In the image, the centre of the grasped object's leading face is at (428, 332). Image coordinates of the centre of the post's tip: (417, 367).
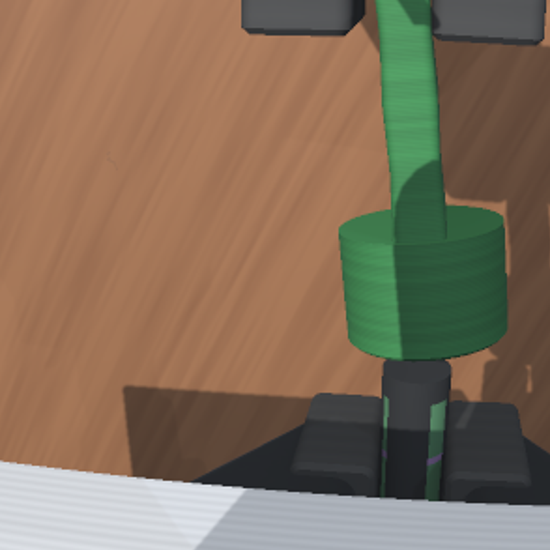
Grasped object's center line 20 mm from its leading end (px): (410, 66)
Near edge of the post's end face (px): (416, 383)
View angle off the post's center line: 63°
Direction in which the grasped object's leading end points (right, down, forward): [0.08, 0.95, 0.29]
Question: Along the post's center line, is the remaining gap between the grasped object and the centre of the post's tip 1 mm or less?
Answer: No
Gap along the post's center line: 8.1 mm
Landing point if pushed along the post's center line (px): (422, 423)
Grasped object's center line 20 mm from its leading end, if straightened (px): (442, 68)
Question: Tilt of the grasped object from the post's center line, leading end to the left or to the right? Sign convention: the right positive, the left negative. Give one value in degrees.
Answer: 7
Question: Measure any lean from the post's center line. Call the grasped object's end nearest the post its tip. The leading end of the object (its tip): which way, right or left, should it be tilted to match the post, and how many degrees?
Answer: Left, 7°
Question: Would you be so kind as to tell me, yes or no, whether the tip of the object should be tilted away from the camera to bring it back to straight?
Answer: Yes
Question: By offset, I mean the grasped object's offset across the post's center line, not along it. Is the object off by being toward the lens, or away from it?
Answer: Toward the lens, 9.7 mm.
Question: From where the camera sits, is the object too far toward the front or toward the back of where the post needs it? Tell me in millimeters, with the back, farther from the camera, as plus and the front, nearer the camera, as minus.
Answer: -9.7 mm
